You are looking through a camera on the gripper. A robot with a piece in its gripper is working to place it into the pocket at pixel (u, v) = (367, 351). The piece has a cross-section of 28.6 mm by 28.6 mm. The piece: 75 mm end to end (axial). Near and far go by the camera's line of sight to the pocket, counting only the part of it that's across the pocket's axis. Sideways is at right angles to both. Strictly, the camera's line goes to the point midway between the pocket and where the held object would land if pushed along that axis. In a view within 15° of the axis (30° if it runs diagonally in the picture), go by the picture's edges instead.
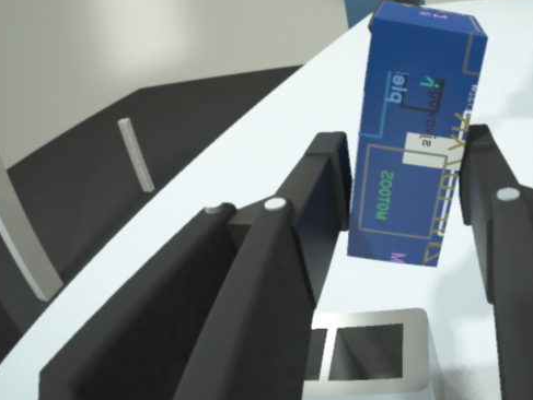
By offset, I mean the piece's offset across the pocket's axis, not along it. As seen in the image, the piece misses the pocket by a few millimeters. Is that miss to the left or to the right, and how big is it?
To the right, 22.4 mm
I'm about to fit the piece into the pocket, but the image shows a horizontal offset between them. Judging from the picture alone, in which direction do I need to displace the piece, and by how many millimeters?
Left, 22.4 mm.
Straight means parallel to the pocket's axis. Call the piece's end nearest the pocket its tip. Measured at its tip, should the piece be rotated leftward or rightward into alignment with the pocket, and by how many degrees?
Rightward, 16°
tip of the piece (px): (393, 235)
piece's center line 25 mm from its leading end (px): (403, 174)
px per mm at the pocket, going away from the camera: 1.8
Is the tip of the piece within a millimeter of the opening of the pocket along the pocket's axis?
no
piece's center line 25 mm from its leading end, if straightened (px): (379, 172)
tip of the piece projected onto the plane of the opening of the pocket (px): (419, 337)
